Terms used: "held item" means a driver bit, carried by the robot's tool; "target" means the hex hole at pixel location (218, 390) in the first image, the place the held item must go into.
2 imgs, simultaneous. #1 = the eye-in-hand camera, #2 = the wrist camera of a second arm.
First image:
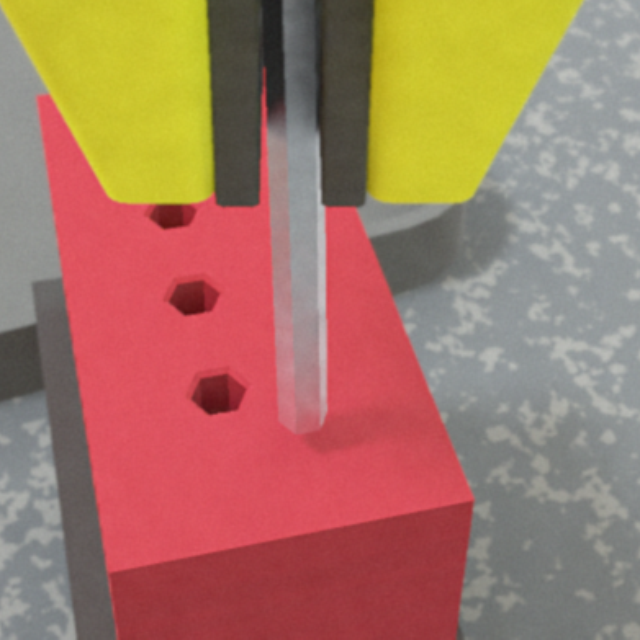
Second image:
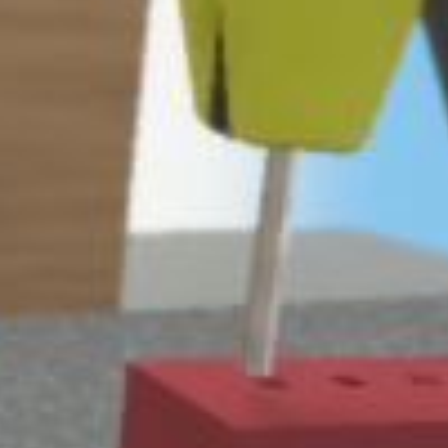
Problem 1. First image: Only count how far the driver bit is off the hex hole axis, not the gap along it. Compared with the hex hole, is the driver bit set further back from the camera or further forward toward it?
Further forward
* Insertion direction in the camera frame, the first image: [0.00, 0.78, 0.63]
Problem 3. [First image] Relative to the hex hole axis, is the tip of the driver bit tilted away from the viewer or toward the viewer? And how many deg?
Toward, 2°
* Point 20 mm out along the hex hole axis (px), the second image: (292, 203)
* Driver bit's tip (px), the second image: (253, 375)
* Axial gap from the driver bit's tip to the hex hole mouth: 2 mm
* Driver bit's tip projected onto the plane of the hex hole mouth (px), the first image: (302, 439)
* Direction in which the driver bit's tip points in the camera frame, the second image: [-0.13, 0.99, 0.05]
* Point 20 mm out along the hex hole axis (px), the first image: (208, 182)
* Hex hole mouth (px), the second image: (273, 382)
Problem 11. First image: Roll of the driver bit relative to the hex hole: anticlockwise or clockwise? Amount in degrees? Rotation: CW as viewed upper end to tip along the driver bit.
Anticlockwise, 1°
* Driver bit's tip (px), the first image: (302, 418)
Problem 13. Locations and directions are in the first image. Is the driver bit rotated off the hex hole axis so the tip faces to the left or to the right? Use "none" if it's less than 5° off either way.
none
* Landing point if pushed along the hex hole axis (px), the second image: (250, 396)
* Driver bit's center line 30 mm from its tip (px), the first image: (293, 58)
